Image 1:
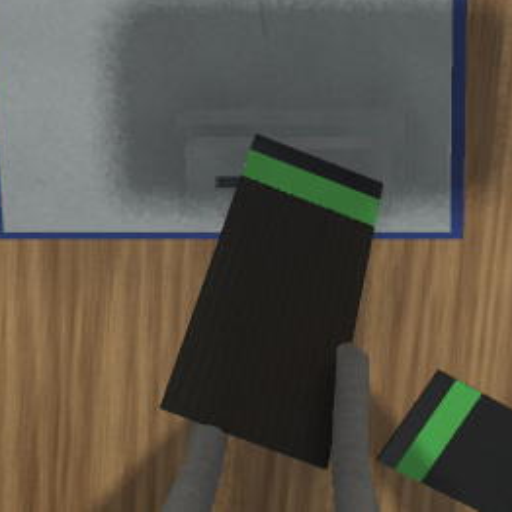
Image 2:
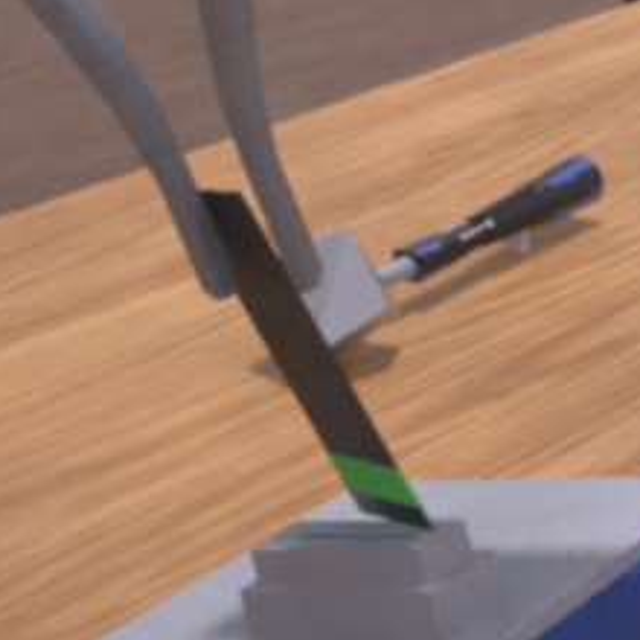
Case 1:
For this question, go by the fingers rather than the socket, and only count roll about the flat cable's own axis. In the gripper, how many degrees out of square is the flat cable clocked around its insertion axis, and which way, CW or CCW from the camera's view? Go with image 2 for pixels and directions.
22° CW
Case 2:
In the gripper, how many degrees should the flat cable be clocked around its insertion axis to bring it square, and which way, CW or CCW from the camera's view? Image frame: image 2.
22° CCW
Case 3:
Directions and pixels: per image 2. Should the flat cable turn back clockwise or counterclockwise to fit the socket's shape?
counterclockwise
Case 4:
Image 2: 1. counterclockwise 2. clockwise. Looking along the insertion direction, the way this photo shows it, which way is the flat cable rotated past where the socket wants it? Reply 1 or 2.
2
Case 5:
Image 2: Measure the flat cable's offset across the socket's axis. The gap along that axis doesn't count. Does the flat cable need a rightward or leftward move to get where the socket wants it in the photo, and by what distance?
Leftward, 5.9 mm
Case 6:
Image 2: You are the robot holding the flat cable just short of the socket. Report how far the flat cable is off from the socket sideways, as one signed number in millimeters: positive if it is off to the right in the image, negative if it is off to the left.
+5.9 mm
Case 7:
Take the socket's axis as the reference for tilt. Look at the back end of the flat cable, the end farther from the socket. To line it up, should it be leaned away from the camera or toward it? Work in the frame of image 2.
Away
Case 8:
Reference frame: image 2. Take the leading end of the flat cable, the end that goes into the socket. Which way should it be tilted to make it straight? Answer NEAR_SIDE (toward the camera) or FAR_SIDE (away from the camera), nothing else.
NEAR_SIDE
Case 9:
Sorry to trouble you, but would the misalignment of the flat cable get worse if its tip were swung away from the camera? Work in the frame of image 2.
Yes
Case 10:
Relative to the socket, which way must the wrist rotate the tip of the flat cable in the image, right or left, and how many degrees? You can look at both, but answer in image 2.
Left, 15 degrees
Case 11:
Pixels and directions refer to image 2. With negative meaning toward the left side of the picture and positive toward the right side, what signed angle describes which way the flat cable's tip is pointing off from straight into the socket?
+15°
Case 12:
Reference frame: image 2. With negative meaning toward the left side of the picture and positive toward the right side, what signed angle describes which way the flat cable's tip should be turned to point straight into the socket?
-15°
